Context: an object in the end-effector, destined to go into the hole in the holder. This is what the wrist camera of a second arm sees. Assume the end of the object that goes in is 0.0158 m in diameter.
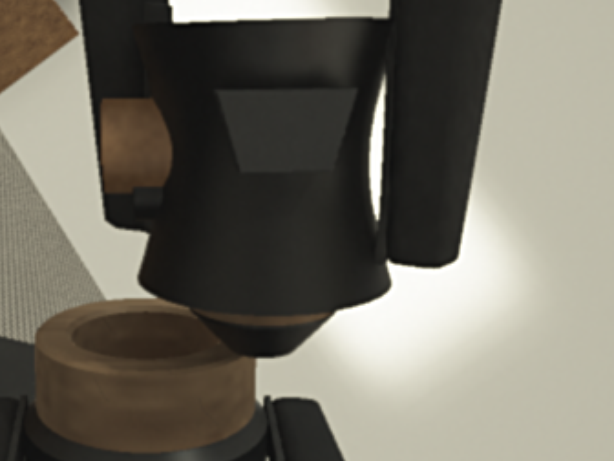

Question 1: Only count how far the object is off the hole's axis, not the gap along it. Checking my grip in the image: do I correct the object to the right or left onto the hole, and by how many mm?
Left, 13 mm
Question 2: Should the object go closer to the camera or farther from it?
Farther
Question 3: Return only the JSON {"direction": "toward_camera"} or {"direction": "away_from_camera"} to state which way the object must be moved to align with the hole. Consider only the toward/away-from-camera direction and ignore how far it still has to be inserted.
{"direction": "away_from_camera"}
